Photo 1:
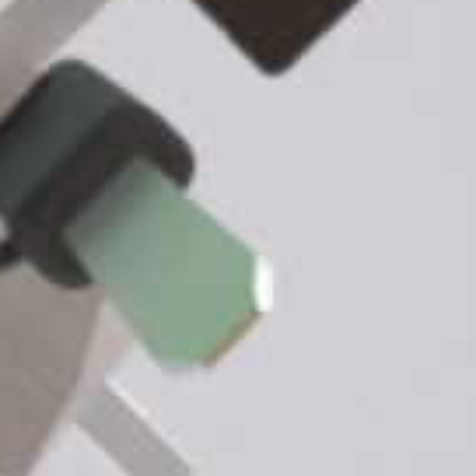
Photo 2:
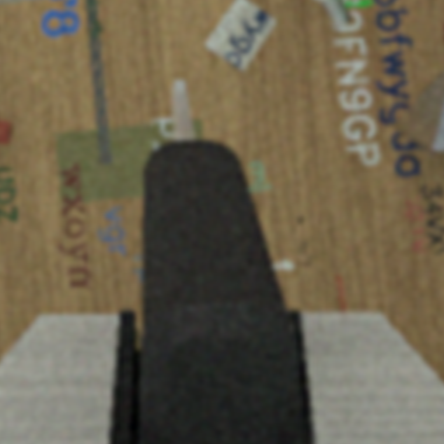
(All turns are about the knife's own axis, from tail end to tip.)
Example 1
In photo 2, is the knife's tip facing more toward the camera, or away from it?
away
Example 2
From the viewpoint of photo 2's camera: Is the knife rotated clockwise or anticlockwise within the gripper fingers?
clockwise
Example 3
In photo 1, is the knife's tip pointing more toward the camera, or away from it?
toward
